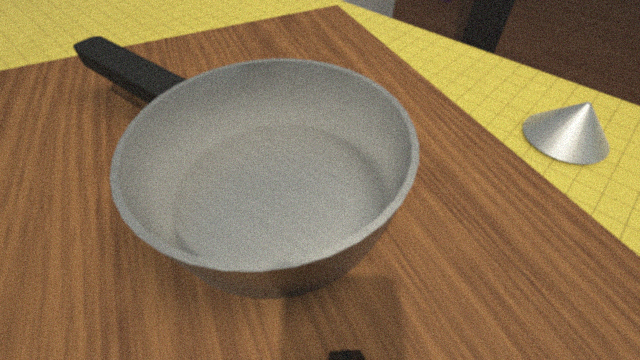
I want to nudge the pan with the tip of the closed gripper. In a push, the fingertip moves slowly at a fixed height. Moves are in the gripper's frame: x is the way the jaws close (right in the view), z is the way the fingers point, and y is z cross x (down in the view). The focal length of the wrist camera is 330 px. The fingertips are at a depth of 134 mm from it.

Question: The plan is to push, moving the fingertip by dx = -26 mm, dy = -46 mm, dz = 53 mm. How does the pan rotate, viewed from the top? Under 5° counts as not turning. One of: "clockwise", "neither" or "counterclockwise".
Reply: neither

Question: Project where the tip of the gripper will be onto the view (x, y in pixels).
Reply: (285, 215)

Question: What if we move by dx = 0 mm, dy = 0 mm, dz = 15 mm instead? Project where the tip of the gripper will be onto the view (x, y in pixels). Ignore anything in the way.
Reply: (342, 332)

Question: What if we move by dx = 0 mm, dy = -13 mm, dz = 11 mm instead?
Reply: (341, 311)

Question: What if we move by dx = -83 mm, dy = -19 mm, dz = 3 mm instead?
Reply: (136, 317)
